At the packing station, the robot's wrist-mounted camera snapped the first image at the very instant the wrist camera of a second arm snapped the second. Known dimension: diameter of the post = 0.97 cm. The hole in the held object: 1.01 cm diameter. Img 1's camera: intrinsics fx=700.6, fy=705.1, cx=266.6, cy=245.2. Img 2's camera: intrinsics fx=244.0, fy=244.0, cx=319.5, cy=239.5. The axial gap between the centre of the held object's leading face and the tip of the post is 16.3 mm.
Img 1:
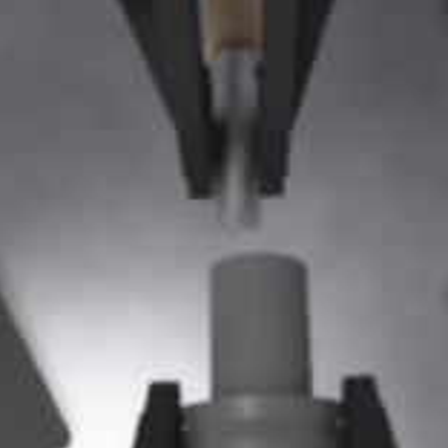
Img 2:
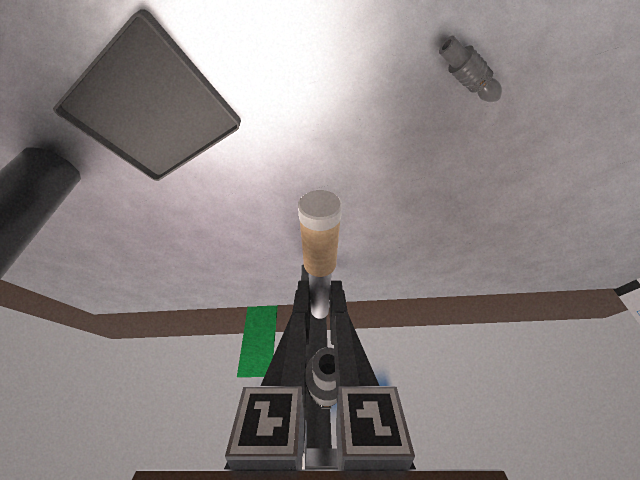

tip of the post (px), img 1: [237, 230]
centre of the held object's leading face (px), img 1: [258, 269]
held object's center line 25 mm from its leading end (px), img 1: [262, 414]
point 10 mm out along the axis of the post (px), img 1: [238, 275]
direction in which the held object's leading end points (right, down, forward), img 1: [-0.03, -0.94, 0.35]
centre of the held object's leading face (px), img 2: [328, 363]
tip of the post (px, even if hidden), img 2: [320, 311]
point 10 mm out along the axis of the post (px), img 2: [320, 318]
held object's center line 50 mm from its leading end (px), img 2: [326, 382]
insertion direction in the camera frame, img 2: [0.00, -0.65, -0.76]
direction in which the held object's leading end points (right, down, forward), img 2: [0.00, -0.65, -0.76]
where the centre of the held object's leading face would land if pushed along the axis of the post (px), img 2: [329, 355]
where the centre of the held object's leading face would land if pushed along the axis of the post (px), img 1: [256, 185]
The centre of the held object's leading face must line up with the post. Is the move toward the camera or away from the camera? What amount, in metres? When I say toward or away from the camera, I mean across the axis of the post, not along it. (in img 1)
away, 0.022 m
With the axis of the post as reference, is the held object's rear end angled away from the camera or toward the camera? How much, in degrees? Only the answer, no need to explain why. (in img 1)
0°
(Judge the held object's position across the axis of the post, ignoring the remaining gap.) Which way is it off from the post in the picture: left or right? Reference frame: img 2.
Right
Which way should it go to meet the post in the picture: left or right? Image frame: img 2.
Left
